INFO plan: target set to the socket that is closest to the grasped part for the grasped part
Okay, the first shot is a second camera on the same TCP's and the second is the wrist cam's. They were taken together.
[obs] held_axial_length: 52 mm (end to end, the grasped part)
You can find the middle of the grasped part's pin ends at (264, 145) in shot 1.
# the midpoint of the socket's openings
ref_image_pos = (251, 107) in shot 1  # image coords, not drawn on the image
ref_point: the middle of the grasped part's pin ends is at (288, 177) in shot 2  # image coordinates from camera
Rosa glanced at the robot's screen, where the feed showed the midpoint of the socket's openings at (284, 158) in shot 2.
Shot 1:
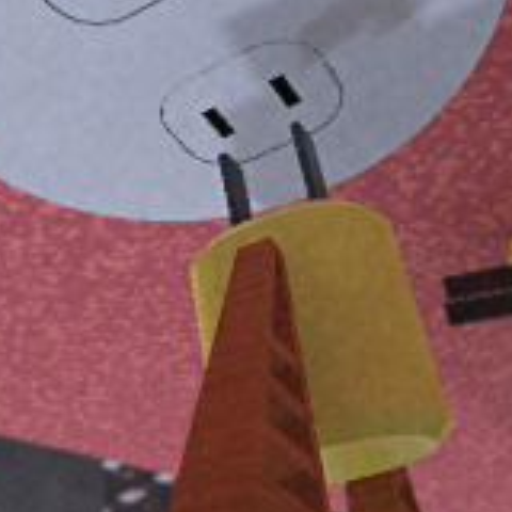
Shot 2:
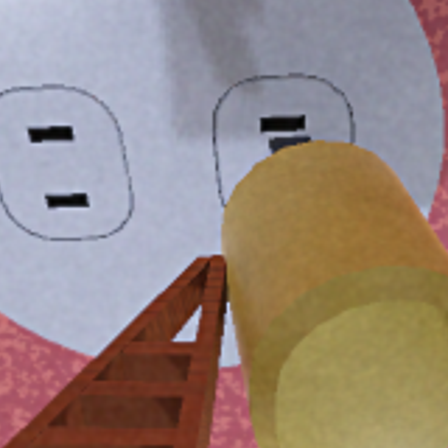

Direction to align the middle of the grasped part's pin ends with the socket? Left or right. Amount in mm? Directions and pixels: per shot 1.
1.3 mm left
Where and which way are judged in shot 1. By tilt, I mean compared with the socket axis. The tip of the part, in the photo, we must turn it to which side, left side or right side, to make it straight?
right
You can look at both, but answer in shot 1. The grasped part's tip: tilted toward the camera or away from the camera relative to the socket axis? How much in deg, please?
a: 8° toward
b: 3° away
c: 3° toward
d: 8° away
a
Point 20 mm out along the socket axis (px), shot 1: (264, 199)
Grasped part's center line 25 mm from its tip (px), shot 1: (297, 284)
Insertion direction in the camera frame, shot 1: [-0.03, -0.79, 0.61]
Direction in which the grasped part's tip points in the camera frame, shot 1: [-0.13, -0.86, 0.50]
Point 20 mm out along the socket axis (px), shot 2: (285, 219)
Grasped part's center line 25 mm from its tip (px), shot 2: (321, 262)
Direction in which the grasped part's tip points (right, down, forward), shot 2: [-0.17, -0.56, 0.81]
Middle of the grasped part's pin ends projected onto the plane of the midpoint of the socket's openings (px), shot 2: (287, 152)
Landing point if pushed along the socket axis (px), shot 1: (259, 107)
